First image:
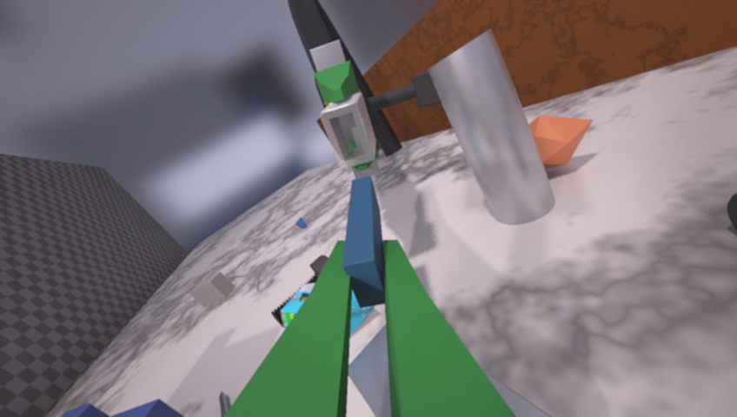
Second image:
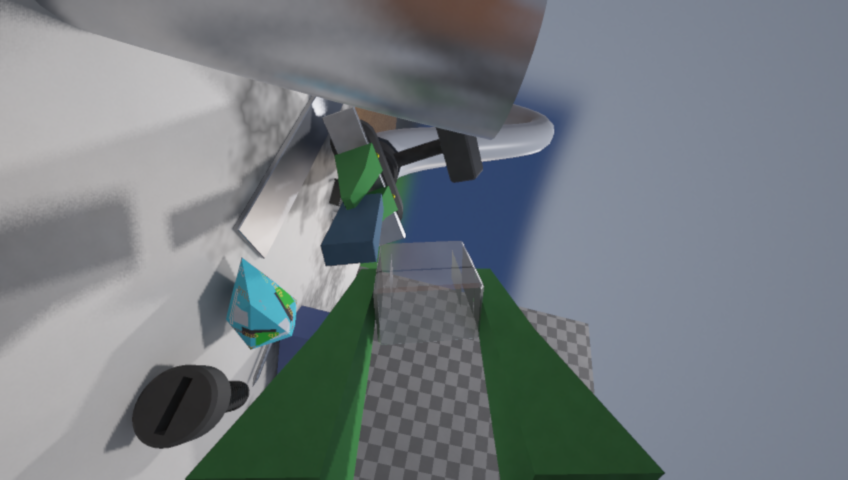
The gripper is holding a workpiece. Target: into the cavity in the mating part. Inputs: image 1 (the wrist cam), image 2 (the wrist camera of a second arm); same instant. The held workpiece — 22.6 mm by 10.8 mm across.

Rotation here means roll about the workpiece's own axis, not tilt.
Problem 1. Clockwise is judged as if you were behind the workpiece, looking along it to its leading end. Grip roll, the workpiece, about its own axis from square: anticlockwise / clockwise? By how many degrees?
anticlockwise, 14 degrees
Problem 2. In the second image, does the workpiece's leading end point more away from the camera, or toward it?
toward
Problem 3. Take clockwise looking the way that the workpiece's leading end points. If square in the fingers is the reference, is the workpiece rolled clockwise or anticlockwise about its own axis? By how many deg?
anticlockwise, 14 degrees
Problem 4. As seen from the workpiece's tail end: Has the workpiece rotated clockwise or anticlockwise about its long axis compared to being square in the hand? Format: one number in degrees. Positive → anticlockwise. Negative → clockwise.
14
